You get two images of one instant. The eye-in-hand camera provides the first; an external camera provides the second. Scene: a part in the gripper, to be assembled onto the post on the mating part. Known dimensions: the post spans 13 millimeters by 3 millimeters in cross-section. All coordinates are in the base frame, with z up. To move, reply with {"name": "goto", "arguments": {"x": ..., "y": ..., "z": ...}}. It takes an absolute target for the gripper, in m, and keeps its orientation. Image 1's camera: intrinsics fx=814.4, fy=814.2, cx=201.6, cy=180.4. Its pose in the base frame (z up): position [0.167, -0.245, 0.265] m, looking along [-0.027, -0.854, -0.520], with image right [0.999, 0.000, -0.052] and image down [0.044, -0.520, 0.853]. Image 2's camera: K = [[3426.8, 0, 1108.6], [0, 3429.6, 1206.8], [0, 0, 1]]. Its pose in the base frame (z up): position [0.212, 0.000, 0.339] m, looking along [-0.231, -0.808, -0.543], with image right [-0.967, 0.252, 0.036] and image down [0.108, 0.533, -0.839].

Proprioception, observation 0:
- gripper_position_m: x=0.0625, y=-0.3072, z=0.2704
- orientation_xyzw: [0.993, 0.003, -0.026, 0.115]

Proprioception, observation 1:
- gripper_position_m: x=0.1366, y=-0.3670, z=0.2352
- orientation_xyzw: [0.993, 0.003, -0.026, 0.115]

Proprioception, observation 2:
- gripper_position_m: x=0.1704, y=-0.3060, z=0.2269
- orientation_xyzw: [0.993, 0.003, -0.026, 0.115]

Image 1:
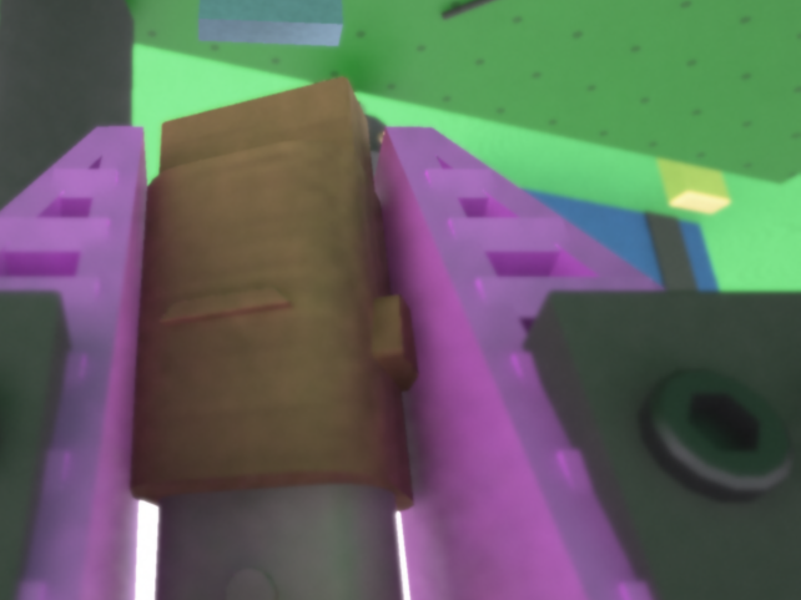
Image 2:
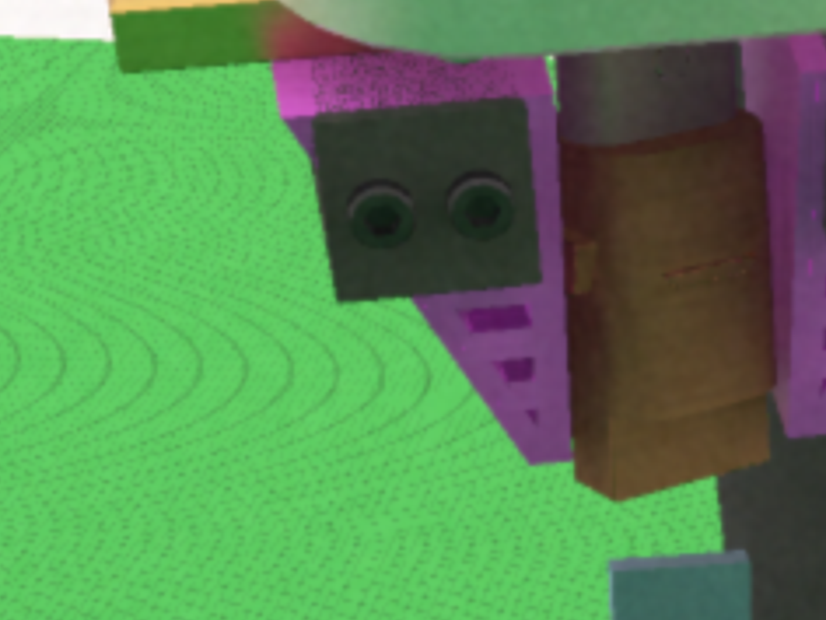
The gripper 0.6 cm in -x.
{"name": "goto", "arguments": {"x": 0.1644, "y": -0.3060, "z": 0.2269}}
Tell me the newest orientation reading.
[0.993, 0.003, -0.026, 0.115]
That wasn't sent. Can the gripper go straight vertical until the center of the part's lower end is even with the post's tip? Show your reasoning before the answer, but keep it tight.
Now at x=0.1704, y=-0.3060, z=0.2269
Move by x=0.0000, y=0.0000, z=-0.0074
x: 0.1704 + 0.0000 = 0.1704
y: -0.3060 + 0.0000 = -0.3060
z: 0.2269 - 0.0074 = 0.2195
=> {"name": "goto", "arguments": {"x": 0.1704, "y": -0.3060, "z": 0.2195}}
